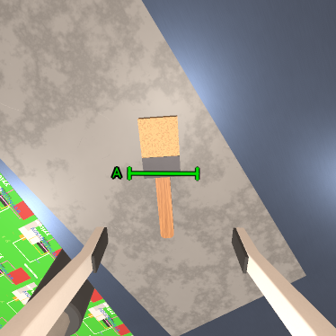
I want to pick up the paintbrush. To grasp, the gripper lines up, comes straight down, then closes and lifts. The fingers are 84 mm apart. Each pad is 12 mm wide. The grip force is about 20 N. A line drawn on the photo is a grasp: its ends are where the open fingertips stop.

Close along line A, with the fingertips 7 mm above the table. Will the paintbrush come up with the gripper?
Yes.
